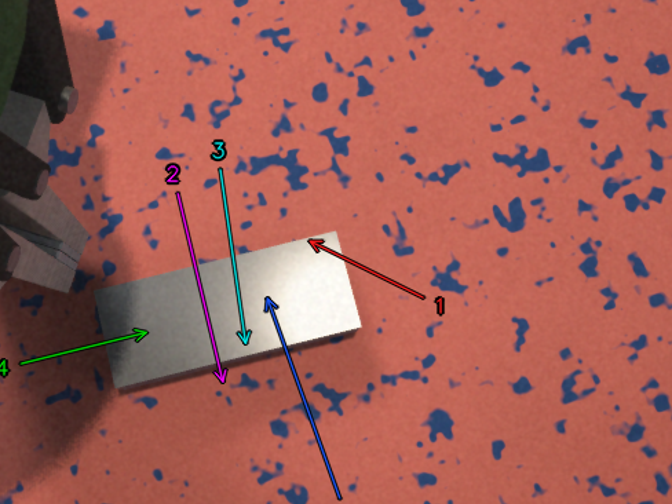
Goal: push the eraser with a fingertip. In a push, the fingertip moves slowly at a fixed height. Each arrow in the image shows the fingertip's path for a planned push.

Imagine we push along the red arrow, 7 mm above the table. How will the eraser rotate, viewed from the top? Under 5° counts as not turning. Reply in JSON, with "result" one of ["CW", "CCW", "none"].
{"result": "CCW"}
